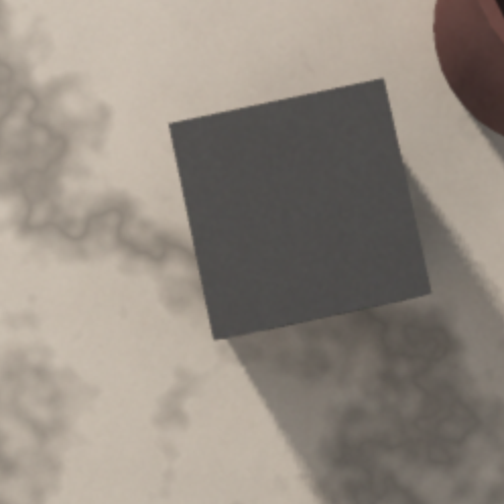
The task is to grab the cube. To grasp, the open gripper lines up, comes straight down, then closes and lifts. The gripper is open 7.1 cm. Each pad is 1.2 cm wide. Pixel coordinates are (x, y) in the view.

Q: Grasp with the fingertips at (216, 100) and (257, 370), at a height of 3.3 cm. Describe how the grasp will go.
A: It's held firmly, and lifts cleanly.
